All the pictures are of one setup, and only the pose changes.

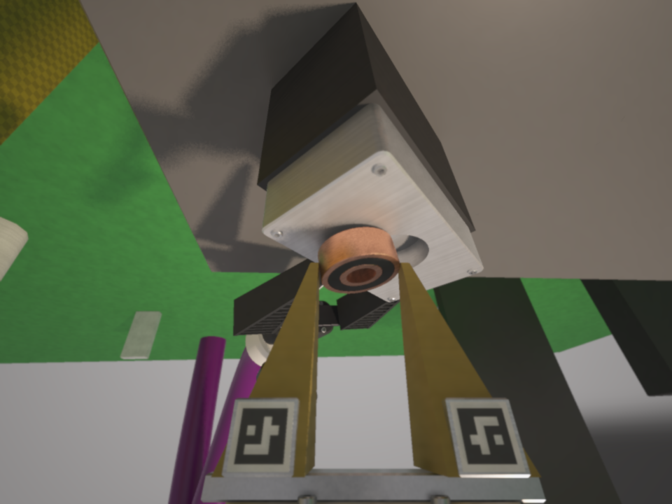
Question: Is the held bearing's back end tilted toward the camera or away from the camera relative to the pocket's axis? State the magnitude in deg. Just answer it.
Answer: away, 2 degrees
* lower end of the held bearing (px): [355, 251]
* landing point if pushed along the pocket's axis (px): [354, 247]
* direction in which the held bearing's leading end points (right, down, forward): [-0.16, -0.83, 0.53]

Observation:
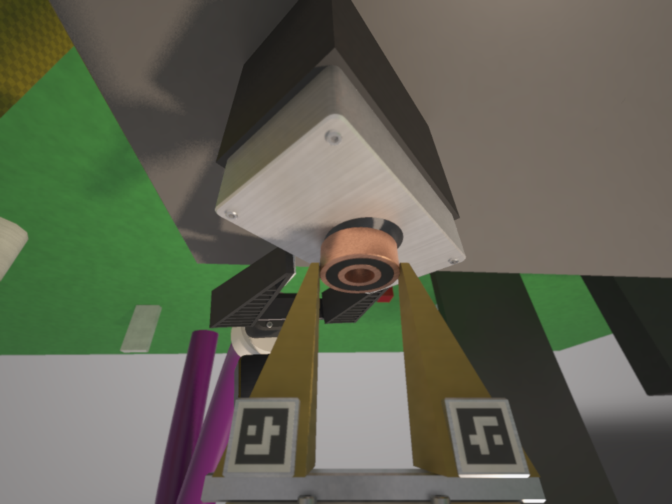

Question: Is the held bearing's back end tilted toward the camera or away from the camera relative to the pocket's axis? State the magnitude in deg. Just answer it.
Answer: toward, 1 degree
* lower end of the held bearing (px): [358, 251]
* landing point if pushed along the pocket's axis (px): [358, 246]
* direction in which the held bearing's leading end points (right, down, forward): [0.00, -0.83, 0.55]

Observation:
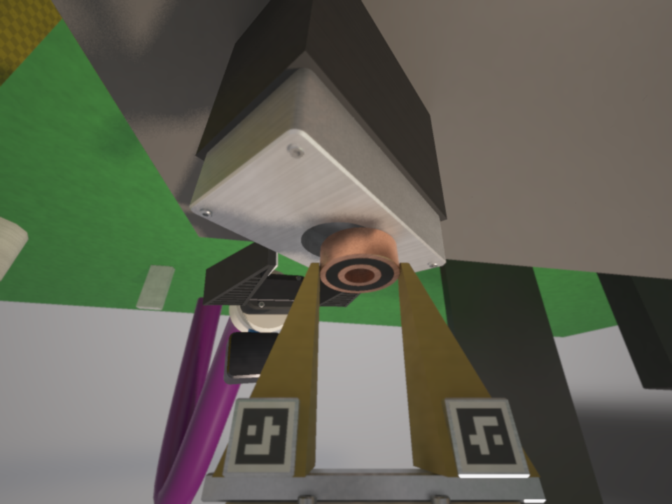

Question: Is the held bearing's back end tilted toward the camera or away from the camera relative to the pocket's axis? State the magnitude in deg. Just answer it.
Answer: toward, 7 degrees
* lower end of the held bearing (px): [358, 251]
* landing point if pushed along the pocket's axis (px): [358, 246]
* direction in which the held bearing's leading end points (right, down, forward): [0.00, -0.83, 0.55]

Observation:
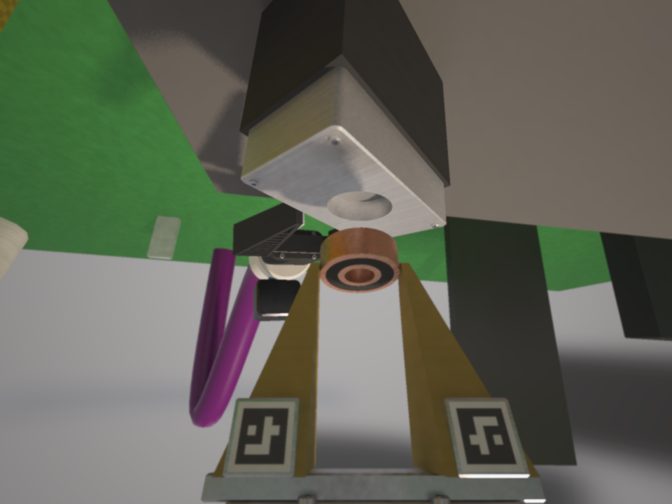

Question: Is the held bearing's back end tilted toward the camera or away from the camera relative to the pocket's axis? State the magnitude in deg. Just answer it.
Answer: toward, 16 degrees
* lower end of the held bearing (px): [358, 251]
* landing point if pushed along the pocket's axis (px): [360, 190]
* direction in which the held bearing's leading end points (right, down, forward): [0.00, -0.83, 0.55]

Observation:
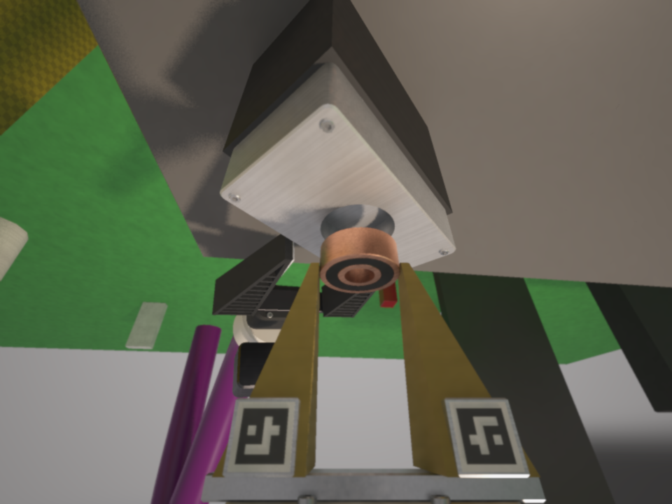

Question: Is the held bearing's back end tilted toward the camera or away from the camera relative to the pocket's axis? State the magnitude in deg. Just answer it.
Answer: 0 degrees
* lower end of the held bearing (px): [358, 251]
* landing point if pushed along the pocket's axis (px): [357, 229]
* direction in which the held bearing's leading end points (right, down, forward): [0.00, -0.83, 0.55]

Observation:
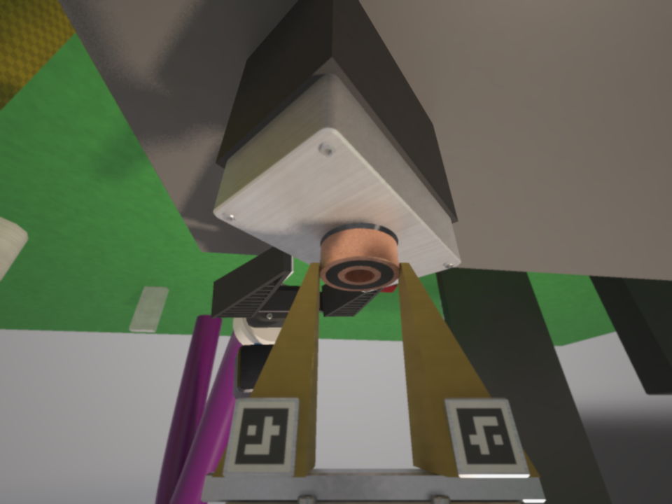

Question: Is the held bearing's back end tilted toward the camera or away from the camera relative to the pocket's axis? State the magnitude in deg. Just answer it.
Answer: 0 degrees
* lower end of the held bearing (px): [358, 250]
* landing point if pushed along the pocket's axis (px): [358, 245]
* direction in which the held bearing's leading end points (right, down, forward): [0.01, -0.87, 0.50]

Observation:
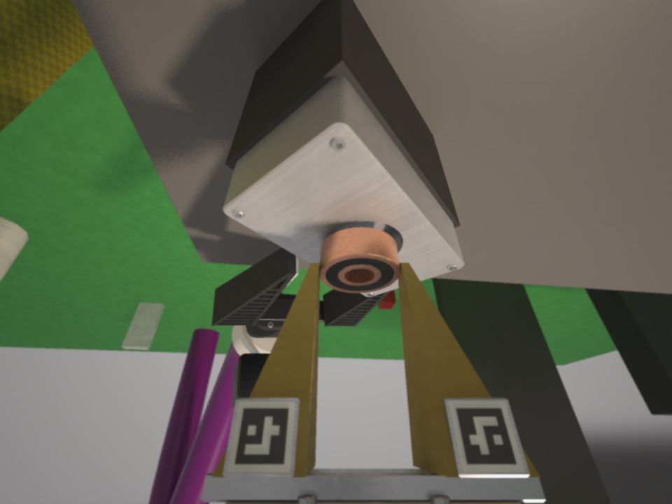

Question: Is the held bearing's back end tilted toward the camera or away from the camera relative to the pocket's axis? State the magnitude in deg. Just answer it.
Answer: 0 degrees
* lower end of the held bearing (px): [358, 251]
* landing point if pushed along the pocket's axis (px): [358, 245]
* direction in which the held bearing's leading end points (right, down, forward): [0.00, -0.83, 0.55]

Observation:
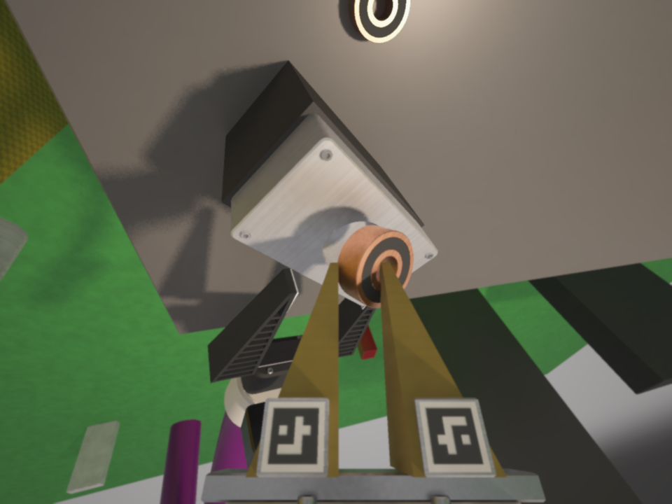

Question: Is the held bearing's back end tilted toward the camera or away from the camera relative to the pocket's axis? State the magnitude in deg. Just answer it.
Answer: toward, 13 degrees
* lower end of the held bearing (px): [366, 262]
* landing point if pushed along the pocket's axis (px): [354, 234]
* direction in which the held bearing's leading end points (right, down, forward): [-0.60, -0.25, 0.76]
